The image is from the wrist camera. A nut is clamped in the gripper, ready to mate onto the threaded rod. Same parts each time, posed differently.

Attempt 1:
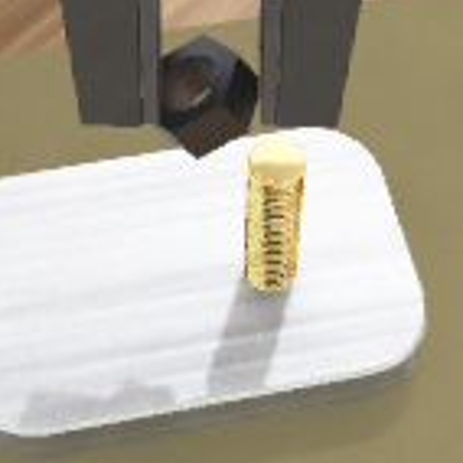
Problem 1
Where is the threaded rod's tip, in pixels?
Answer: (277, 159)

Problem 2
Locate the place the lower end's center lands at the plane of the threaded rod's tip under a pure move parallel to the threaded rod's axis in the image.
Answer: (214, 153)

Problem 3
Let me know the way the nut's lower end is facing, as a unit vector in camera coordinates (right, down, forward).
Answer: [0.51, 0.51, 0.69]

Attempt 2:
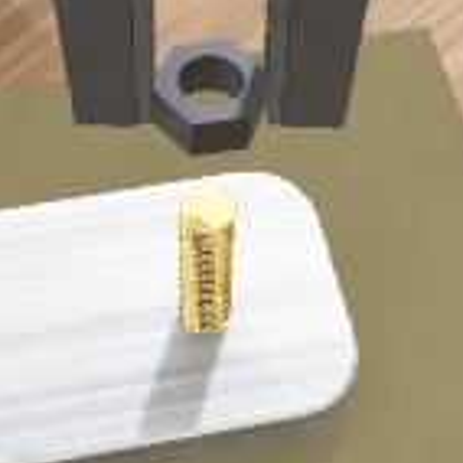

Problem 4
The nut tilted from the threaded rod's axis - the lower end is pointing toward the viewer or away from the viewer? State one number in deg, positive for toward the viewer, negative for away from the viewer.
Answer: 0.9

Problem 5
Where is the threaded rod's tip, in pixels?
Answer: (207, 206)

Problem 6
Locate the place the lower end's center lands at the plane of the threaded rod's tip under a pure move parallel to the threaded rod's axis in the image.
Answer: (207, 187)

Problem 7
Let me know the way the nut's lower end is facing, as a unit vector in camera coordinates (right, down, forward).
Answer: [-0.03, 0.60, 0.80]

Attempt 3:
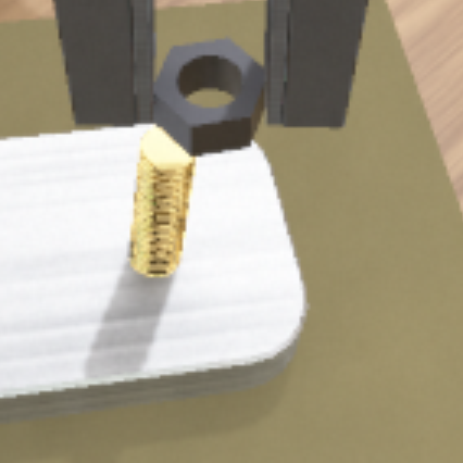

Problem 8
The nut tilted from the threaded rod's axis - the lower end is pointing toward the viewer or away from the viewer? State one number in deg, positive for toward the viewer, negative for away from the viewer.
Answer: -0.6

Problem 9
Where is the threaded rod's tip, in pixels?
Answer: (169, 145)

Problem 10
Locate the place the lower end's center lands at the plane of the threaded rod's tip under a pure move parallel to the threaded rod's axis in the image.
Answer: (202, 159)

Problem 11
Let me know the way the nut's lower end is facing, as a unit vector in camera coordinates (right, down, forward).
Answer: [0.00, 0.59, 0.81]

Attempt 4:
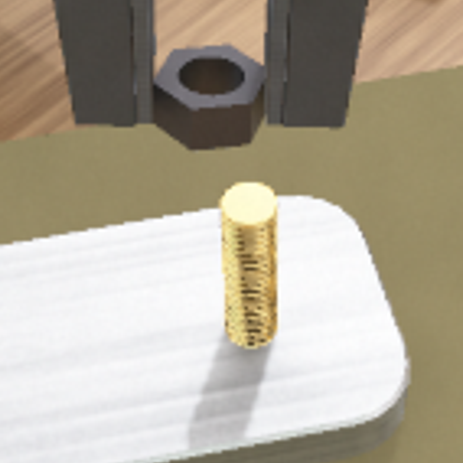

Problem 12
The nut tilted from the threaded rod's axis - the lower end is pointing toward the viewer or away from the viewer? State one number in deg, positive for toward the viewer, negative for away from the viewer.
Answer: 7.8

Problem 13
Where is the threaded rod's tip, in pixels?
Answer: (249, 202)

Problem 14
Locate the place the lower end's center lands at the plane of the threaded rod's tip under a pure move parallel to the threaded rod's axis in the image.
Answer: (213, 199)

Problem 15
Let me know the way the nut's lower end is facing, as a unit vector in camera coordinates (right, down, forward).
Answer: [-0.02, 0.78, 0.63]

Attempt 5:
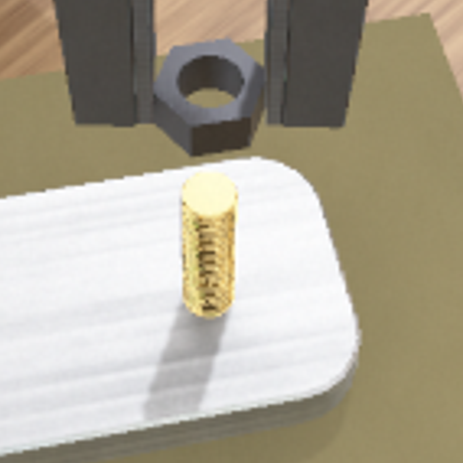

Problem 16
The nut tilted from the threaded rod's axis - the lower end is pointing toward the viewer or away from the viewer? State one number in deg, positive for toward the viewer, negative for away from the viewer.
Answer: 0.0

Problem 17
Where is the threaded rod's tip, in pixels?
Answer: (209, 192)

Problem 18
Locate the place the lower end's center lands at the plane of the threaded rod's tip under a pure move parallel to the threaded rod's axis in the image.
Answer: (209, 192)

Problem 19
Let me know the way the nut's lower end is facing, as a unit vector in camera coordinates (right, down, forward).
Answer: [0.00, 0.59, 0.81]

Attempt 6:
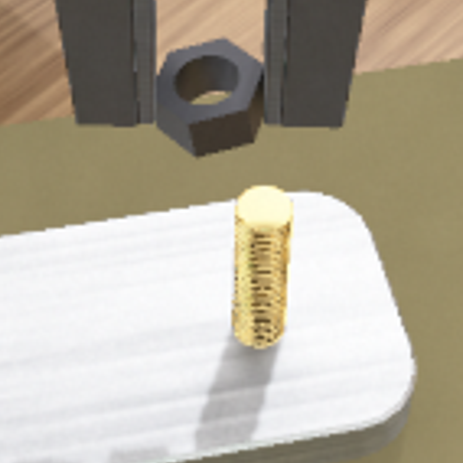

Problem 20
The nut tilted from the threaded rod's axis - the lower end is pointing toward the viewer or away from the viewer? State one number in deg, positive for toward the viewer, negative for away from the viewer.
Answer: -1.6

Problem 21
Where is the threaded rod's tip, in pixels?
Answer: (264, 207)

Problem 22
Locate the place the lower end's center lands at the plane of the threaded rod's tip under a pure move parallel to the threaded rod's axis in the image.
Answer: (214, 187)

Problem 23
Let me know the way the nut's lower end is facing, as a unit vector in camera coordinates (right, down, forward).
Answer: [0.15, 0.63, 0.76]

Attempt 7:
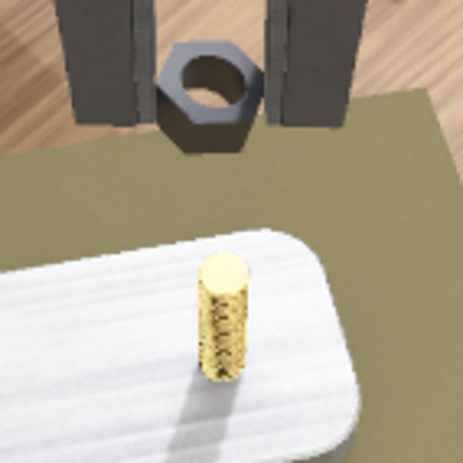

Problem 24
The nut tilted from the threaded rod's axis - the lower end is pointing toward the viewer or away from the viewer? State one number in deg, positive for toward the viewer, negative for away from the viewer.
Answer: 0.9

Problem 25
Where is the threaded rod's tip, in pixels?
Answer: (224, 273)

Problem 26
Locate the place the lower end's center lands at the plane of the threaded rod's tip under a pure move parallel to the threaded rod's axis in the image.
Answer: (202, 283)

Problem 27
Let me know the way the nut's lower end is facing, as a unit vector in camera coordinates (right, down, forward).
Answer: [-0.20, 0.58, 0.79]

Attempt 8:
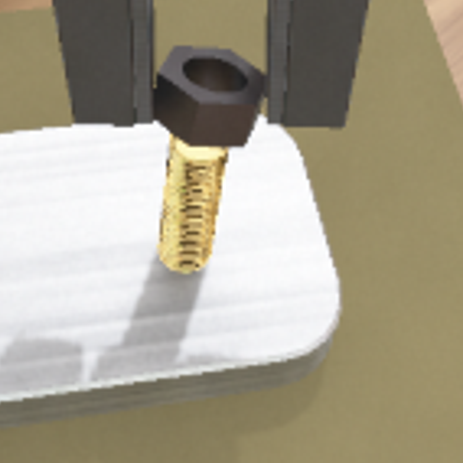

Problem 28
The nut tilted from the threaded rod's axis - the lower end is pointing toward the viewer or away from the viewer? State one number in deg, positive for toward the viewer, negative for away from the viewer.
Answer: 20.6

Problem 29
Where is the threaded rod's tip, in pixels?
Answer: (200, 136)

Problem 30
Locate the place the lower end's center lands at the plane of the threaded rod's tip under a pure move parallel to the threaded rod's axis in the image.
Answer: (200, 137)

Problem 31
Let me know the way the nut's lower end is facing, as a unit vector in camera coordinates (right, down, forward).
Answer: [-0.22, 0.80, 0.55]
